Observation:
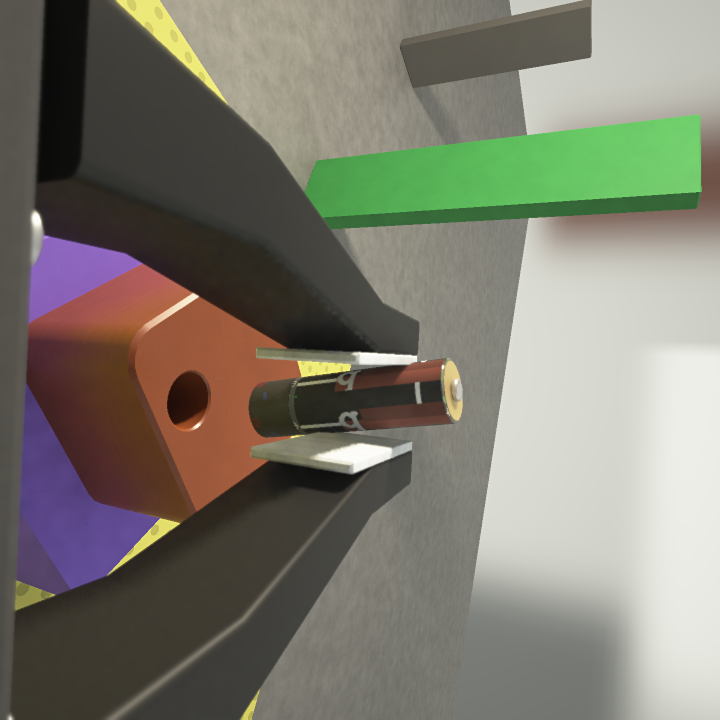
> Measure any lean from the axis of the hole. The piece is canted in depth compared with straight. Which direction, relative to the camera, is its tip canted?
Away from the camera
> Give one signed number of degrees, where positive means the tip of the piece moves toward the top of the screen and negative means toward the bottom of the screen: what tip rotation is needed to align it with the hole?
10
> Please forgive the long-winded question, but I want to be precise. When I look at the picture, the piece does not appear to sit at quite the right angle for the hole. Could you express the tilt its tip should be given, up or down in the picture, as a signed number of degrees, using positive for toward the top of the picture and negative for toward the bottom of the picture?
+10°
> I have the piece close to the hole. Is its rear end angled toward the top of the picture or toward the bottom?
Top
